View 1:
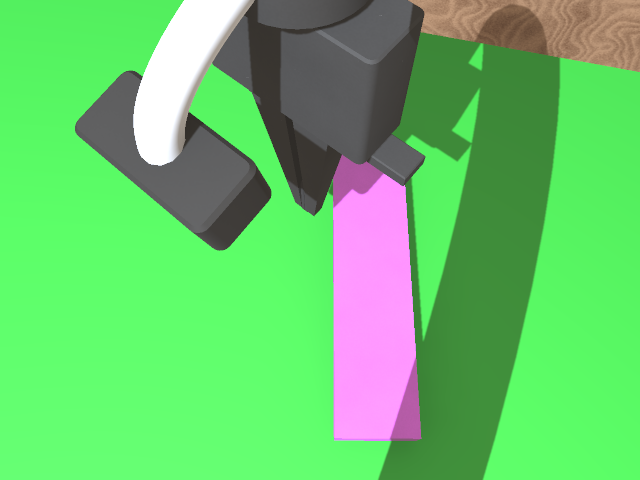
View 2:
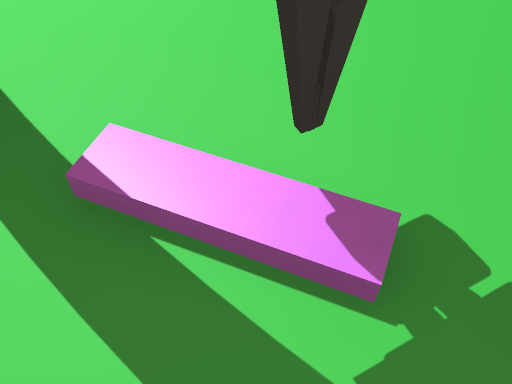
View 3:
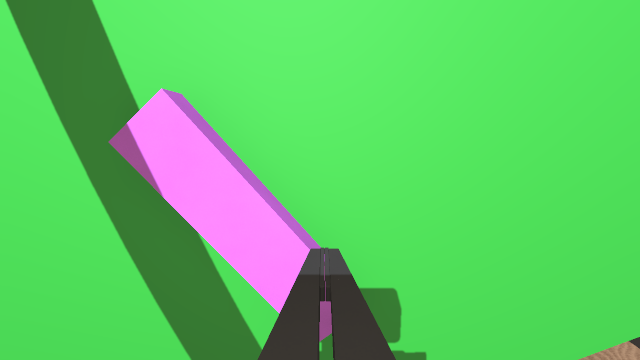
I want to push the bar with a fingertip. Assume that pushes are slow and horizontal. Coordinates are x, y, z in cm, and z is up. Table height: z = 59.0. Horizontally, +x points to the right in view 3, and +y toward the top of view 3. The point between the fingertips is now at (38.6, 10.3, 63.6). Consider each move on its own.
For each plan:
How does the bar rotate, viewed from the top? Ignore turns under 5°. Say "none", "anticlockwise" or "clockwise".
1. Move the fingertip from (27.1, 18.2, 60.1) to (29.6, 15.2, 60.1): none
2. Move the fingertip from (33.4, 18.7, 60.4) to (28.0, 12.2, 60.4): anticlockwise
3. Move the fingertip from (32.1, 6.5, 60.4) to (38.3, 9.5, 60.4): anticlockwise
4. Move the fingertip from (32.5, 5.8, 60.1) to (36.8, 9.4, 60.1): anticlockwise
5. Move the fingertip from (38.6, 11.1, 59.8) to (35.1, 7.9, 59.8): clockwise
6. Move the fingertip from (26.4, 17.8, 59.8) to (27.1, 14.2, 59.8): anticlockwise
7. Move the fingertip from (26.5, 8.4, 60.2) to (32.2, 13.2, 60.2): clockwise
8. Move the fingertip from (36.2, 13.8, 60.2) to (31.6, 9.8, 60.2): anticlockwise
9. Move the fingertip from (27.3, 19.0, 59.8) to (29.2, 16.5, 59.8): none
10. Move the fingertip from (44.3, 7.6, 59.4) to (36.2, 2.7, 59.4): clockwise
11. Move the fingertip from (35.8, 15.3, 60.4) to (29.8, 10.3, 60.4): anticlockwise
